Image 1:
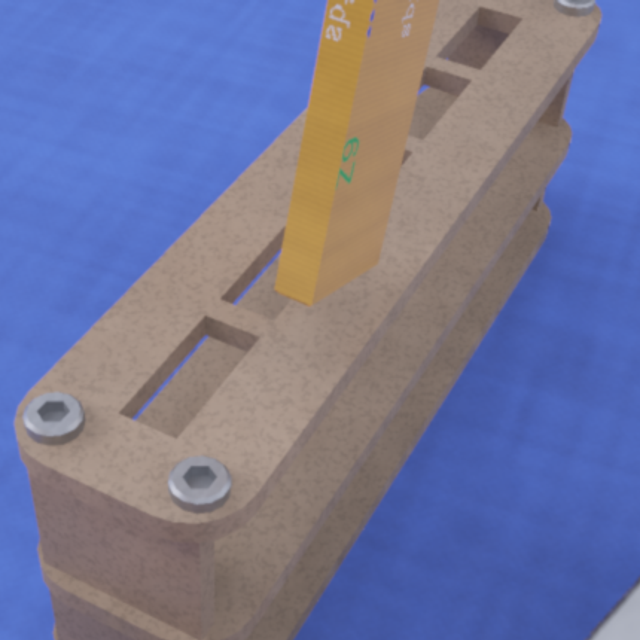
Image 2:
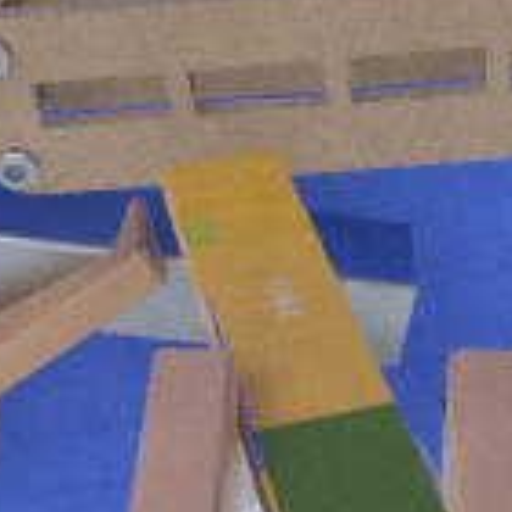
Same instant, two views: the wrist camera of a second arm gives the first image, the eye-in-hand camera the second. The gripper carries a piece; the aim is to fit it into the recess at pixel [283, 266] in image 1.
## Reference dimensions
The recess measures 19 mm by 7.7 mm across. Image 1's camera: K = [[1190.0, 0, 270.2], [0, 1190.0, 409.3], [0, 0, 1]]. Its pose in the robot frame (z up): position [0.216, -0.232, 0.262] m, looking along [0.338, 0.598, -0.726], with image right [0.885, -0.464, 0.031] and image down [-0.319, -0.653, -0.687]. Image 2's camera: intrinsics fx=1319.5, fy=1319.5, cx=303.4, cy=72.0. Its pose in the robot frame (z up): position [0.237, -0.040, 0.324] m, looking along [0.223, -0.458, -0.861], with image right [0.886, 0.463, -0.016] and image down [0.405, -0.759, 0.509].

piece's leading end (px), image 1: (327, 280)
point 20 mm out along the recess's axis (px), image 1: (290, 132)
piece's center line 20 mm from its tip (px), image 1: (361, 116)
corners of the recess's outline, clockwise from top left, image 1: (291, 217), (343, 236), (274, 320), (219, 299)
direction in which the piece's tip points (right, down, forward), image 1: [-0.16, 0.83, 0.53]
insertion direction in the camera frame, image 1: [-0.03, 0.69, 0.73]
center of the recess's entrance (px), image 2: (258, 88)
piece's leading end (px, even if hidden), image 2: (219, 170)
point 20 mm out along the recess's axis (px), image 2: (251, 169)
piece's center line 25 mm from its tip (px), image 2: (260, 275)
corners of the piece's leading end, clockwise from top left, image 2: (165, 167), (271, 149), (272, 172), (167, 190)
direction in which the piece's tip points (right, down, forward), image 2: [-0.26, -0.47, 0.85]
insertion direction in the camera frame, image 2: [0.02, -0.51, 0.86]
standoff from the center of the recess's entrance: 6.4 mm
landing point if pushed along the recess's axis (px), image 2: (222, 144)
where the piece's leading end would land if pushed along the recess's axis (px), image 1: (323, 320)

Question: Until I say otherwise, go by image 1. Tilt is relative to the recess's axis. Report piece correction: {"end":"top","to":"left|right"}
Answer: {"end":"top","to":"left"}

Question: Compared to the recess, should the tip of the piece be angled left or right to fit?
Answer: Right.

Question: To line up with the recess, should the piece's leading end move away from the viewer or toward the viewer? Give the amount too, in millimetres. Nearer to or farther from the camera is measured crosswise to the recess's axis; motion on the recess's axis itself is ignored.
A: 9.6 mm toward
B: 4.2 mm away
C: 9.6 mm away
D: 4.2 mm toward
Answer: C

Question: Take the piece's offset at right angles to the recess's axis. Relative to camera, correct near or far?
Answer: Far

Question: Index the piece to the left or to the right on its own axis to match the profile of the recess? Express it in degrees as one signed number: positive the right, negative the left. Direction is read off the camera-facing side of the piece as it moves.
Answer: 5

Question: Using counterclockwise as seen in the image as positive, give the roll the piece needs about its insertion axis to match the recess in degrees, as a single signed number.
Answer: 5

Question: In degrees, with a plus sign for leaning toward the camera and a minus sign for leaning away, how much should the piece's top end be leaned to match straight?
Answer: +15°

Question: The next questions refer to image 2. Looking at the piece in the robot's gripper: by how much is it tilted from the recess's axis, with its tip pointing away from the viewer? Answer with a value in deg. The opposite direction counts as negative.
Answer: 4
